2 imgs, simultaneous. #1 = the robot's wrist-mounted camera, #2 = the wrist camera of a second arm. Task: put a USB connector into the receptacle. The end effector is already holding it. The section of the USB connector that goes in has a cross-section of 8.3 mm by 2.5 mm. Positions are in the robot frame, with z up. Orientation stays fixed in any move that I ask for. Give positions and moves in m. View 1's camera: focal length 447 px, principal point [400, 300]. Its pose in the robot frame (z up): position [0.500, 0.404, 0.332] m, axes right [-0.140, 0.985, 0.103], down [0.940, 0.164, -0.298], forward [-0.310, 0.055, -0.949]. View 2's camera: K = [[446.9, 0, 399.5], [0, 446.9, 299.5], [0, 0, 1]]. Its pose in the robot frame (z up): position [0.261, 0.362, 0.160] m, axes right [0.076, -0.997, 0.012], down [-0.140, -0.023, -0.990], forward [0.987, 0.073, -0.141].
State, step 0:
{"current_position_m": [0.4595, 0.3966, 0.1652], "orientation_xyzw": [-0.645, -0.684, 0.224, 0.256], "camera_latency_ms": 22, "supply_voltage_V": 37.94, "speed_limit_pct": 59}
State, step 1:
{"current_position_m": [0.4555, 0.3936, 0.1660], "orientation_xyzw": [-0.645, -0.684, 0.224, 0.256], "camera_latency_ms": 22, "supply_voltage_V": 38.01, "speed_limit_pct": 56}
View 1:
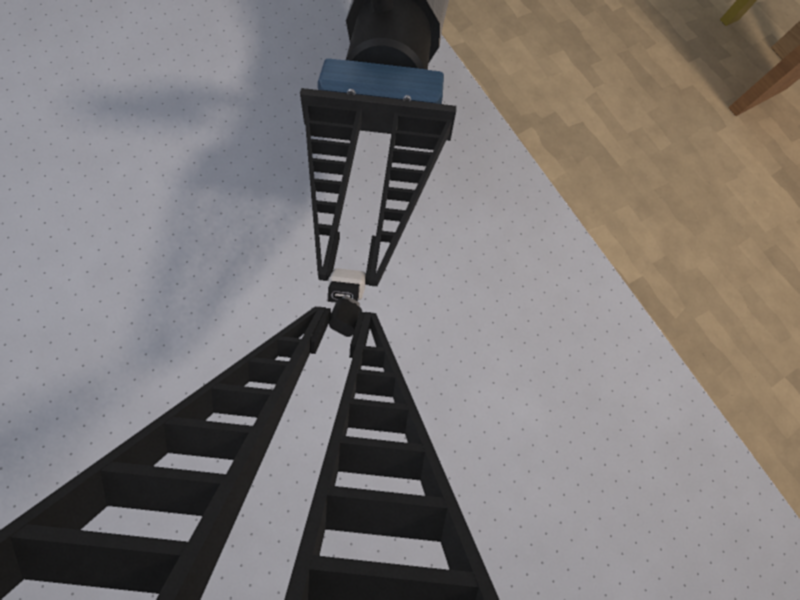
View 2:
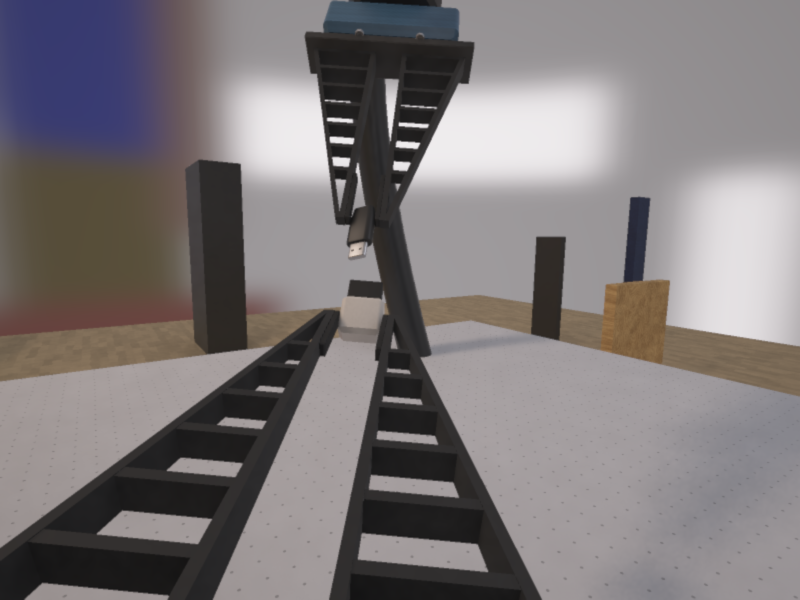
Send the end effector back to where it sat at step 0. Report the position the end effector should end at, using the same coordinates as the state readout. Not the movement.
[0.4595, 0.3966, 0.1652]
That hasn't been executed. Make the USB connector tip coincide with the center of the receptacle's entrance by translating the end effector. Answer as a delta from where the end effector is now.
[-0.0049, -0.0050, -0.0109]
